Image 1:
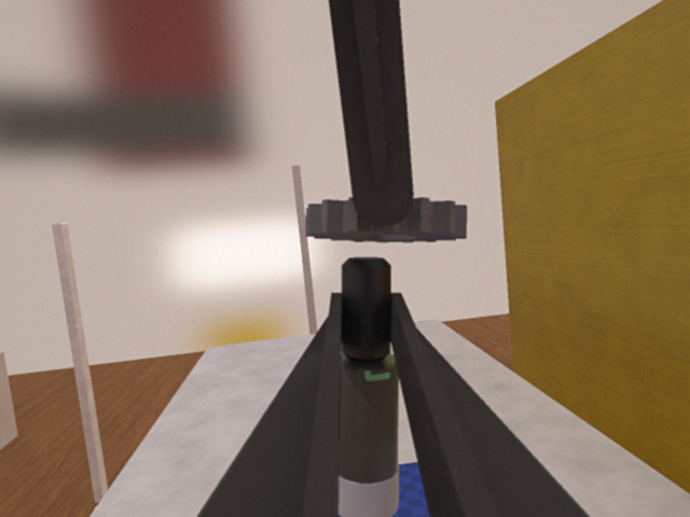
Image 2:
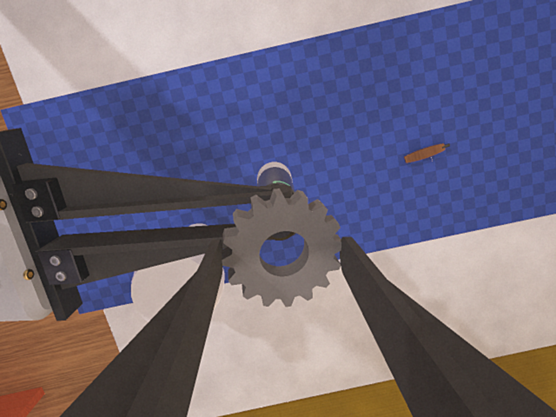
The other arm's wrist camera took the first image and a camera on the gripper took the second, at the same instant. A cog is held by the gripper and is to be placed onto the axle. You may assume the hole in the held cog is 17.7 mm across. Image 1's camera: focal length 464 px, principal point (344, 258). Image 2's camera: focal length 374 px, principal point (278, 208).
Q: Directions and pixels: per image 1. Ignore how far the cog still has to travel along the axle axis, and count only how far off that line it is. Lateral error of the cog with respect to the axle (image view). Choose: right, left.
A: Right
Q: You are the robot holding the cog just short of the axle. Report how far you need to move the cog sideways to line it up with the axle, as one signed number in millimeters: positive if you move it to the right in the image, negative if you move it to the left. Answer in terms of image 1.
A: -5.1 mm
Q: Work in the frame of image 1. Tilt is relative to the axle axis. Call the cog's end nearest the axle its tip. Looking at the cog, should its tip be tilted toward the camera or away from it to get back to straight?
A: away
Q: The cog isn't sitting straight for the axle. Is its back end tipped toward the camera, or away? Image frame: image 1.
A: Away
